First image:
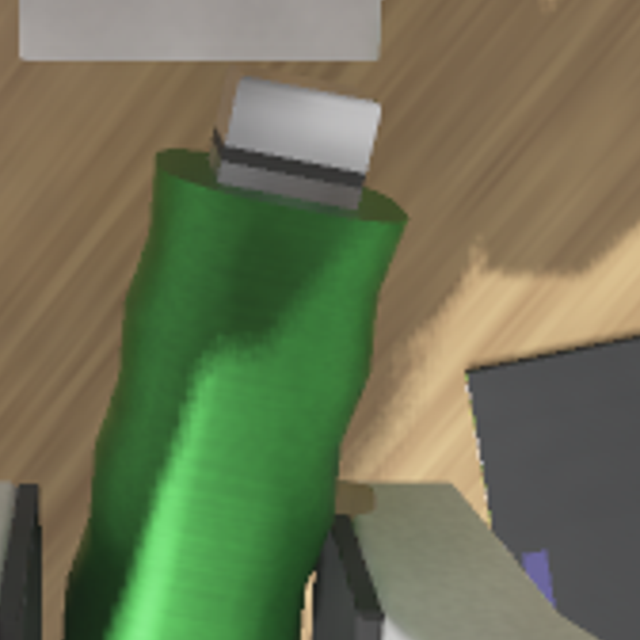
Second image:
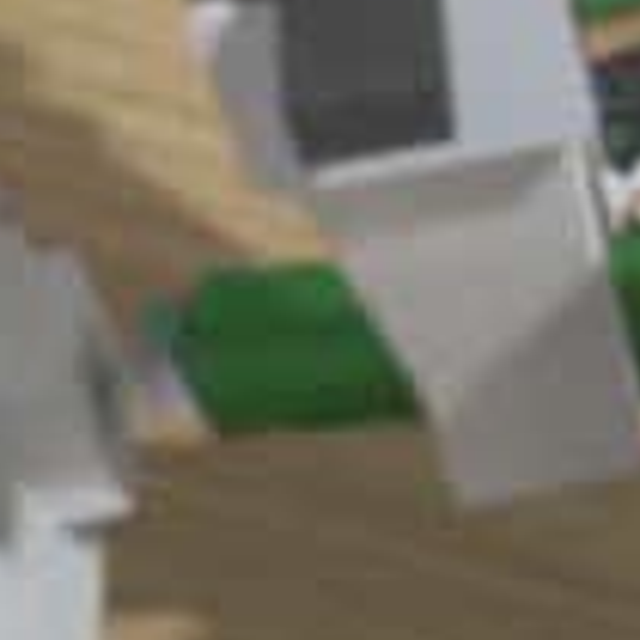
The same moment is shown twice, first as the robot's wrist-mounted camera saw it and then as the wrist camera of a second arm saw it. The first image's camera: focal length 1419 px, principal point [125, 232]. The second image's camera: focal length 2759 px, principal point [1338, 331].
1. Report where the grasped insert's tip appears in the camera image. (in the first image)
[302, 81]
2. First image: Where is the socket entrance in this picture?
[193, 41]
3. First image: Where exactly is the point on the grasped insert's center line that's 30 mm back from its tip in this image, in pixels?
[198, 537]
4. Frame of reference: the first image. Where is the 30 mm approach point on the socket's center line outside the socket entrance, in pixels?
[188, 530]
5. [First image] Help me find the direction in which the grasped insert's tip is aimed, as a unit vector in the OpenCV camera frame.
[0.20, -0.96, -0.21]
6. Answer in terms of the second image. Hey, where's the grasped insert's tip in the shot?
[150, 359]
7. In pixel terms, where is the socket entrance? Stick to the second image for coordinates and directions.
[100, 380]
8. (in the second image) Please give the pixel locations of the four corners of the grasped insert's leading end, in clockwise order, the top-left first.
[145, 301], [172, 359], [154, 418], [126, 359]
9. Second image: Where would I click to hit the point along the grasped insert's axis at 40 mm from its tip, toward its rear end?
[571, 324]
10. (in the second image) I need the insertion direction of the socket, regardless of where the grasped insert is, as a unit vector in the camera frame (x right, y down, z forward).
[-0.96, 0.20, -0.20]
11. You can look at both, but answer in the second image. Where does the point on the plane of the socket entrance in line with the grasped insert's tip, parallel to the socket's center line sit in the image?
[117, 366]
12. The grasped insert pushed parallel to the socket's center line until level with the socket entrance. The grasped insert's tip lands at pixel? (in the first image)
[304, 32]
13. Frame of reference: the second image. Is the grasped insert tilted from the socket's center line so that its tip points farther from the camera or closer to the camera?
Farther
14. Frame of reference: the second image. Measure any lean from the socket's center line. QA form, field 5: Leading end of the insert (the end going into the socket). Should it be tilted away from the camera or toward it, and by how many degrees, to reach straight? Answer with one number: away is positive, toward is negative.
-10°
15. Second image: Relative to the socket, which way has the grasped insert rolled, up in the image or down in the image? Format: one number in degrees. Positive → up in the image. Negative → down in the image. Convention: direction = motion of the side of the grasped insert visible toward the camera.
1
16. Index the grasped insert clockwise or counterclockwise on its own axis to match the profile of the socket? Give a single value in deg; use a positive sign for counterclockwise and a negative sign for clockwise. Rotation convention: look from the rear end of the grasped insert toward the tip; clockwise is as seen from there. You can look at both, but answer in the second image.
1
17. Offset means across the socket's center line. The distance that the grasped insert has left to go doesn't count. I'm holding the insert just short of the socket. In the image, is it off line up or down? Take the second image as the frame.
up
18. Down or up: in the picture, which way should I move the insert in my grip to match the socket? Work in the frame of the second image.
down
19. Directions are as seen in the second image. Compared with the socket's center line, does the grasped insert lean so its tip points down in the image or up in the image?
Up
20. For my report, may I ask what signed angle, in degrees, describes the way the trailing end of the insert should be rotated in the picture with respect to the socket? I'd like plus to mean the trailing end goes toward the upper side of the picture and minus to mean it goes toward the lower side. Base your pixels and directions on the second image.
+6°
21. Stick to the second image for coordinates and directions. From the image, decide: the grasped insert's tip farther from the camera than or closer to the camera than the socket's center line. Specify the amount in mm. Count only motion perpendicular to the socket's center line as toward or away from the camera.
Farther, 8.1 mm
